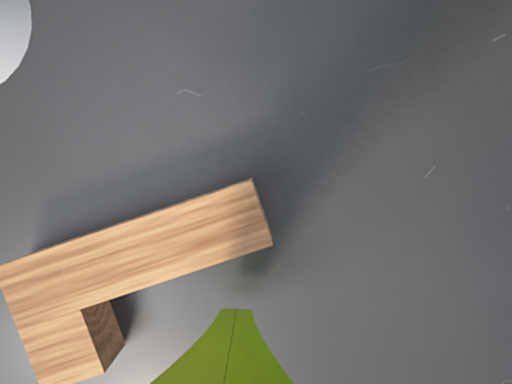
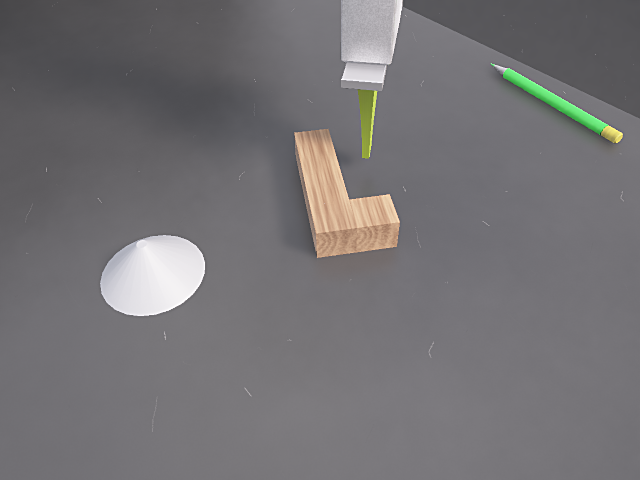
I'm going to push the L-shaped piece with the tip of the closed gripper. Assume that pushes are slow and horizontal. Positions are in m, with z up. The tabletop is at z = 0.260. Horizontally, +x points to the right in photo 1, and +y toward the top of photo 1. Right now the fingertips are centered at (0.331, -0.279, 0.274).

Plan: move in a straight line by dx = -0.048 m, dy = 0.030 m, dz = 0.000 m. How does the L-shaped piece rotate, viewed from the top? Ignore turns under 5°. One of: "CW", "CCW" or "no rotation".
CCW
